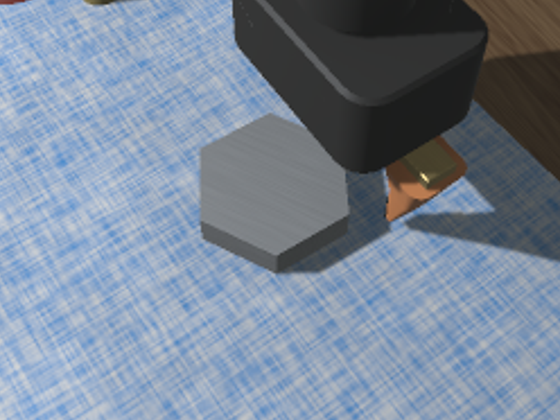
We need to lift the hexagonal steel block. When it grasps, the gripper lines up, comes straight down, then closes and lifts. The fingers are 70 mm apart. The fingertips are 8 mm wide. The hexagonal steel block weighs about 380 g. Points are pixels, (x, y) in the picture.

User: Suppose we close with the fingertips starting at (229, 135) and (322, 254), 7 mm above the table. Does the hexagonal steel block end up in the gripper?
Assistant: Yes
